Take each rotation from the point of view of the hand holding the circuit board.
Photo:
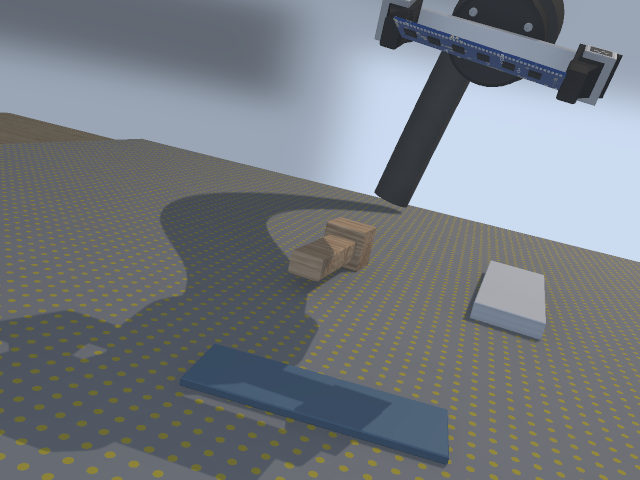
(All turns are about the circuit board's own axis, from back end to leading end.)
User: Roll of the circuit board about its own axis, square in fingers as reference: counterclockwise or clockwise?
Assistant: counterclockwise

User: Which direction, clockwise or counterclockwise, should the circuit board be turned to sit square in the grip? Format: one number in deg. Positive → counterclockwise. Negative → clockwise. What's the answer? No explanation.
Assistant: -2

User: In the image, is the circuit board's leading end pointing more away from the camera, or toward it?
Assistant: toward
